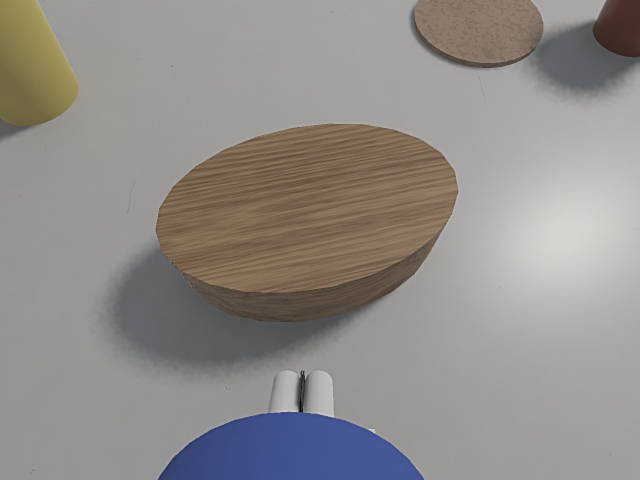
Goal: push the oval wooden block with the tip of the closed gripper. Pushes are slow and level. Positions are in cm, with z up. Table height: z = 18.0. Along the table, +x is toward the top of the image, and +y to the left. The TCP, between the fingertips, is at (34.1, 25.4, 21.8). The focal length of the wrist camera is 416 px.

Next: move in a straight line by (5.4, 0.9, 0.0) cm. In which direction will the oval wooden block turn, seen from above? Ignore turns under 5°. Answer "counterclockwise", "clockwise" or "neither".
clockwise

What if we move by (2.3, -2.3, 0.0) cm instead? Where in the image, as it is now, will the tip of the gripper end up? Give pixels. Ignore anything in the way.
(362, 328)

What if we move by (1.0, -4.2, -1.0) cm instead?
(407, 367)

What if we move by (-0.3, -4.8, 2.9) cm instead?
(457, 389)

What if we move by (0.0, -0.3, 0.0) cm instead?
(311, 389)

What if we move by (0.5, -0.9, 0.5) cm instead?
(328, 375)
